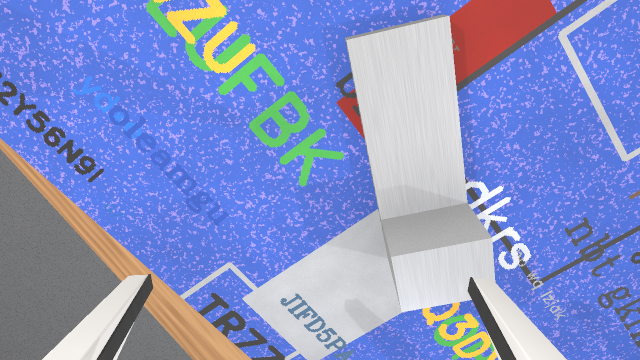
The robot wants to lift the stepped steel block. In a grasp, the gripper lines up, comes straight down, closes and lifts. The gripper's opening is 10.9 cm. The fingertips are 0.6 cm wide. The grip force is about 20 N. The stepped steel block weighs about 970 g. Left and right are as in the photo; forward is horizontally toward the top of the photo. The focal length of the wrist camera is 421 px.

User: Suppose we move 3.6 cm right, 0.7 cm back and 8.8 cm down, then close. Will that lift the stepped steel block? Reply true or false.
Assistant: true

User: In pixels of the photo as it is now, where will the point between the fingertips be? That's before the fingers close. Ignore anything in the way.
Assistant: [380, 191]

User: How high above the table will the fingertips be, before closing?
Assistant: 0.6 cm
